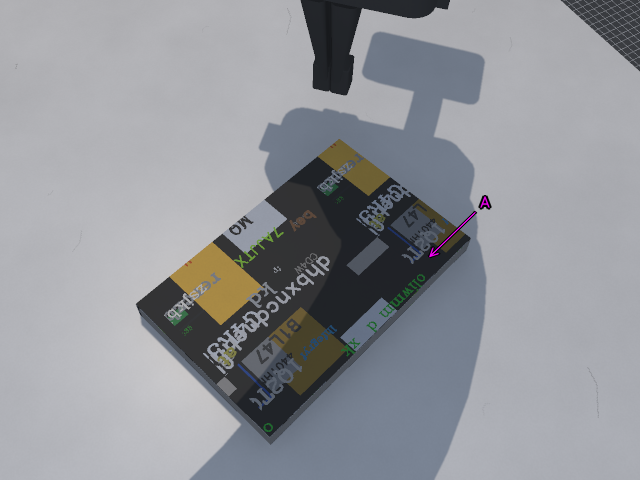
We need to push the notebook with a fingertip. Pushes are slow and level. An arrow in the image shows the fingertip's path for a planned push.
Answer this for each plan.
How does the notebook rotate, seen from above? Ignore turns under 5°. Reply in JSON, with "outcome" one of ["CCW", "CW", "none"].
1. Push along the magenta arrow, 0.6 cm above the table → {"outcome": "CW"}
